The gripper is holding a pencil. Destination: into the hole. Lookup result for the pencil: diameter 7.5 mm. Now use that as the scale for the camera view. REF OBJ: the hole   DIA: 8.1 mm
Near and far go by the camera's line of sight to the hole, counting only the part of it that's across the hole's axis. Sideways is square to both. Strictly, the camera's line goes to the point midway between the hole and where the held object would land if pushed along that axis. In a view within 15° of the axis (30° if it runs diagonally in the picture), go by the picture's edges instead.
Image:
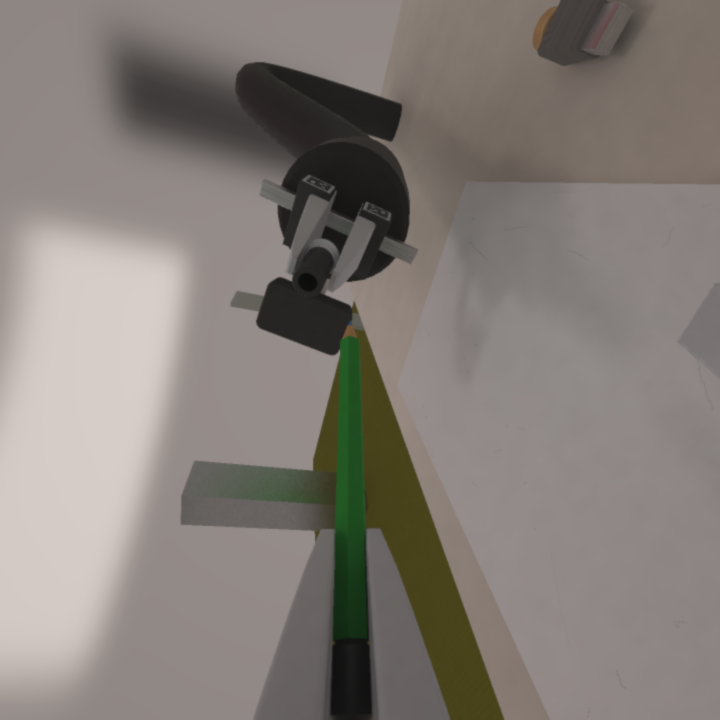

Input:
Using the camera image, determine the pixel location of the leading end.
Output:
(350, 322)

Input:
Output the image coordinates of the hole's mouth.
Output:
(307, 282)

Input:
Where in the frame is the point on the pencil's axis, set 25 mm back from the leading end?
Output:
(350, 368)

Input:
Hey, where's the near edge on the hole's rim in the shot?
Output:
(310, 273)

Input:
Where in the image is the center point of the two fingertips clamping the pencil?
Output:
(350, 541)

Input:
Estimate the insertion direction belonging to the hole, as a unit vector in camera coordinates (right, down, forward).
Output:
[0.13, -0.60, 0.79]

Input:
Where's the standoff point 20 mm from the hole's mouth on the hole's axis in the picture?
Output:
(294, 306)

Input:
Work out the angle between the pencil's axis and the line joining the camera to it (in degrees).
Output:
38

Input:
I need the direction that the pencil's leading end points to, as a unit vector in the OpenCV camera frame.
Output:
[-0.01, -0.70, 0.72]

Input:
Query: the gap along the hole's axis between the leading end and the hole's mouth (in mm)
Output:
13

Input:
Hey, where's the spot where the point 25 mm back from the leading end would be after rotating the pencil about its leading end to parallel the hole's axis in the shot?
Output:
(339, 361)

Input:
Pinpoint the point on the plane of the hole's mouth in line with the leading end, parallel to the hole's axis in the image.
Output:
(354, 306)

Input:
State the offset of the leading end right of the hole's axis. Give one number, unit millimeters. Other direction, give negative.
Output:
21

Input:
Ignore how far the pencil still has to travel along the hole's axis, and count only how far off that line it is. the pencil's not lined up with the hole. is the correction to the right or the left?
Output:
to the left

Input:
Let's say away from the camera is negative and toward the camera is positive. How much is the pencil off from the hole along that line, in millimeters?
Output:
-2 mm

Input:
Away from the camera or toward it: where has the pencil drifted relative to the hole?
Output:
Away from it

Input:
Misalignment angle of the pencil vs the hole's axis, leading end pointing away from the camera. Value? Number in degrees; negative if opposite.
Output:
-3

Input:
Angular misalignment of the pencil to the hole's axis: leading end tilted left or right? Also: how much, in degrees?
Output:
10 degrees left

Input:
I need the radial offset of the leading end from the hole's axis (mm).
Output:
21
